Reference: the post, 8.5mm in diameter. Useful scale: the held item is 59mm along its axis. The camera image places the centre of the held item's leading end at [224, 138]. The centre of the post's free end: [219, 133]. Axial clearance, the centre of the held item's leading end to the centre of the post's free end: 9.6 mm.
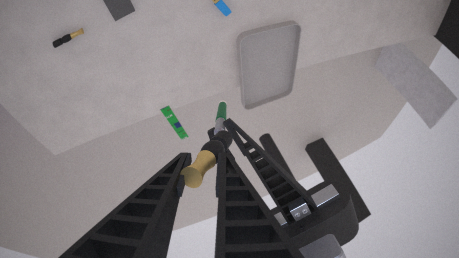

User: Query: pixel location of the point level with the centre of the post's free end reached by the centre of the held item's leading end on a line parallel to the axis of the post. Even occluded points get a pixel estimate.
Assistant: [224, 134]

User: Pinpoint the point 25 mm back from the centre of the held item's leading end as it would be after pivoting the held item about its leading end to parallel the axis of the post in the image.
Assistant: [223, 152]

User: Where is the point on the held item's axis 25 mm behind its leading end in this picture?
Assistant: [213, 151]

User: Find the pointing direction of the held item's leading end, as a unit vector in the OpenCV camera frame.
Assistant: [0.24, -0.27, 0.93]

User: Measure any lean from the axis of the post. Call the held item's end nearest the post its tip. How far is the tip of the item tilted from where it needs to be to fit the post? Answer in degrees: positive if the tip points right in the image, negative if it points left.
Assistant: +14°

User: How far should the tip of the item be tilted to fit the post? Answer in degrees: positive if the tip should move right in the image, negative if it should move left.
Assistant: -14°

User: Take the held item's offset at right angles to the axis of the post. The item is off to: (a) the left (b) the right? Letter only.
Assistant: b

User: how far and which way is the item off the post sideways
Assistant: 3.5 mm right

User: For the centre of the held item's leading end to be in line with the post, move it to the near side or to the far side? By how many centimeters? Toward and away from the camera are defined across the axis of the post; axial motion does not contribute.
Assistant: 0.05 cm to the near side
